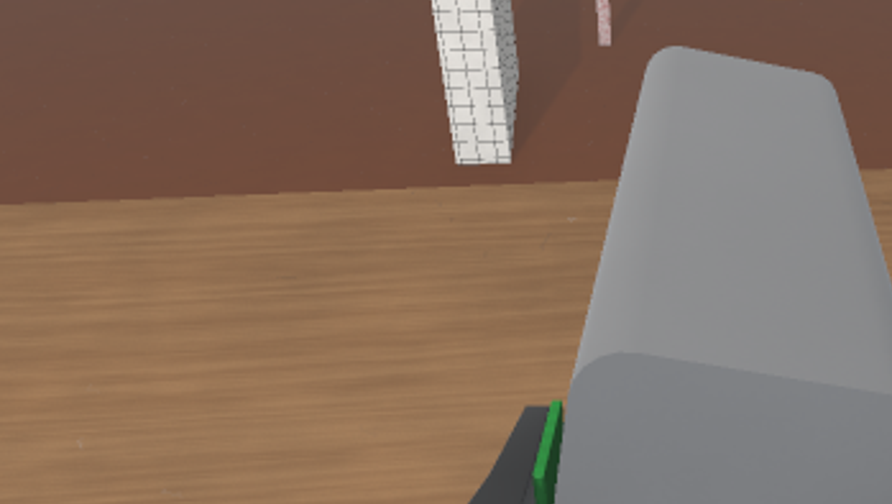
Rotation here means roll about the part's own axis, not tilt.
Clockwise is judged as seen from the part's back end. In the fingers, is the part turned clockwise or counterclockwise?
clockwise
